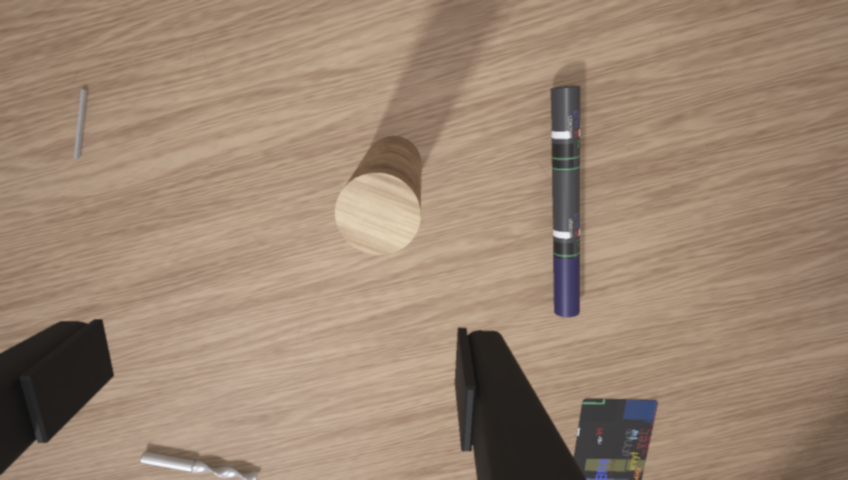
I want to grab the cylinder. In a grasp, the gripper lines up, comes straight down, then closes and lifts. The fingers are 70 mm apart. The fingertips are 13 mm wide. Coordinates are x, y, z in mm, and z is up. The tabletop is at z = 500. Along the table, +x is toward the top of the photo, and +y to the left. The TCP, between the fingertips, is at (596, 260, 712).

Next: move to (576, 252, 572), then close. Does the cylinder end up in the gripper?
No.

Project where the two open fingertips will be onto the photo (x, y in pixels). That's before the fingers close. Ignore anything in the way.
(308, 228) and (455, 231)

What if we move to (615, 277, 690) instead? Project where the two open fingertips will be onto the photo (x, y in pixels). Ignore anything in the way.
(76, 223) and (380, 230)

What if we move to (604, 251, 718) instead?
(132, 326) and (509, 335)
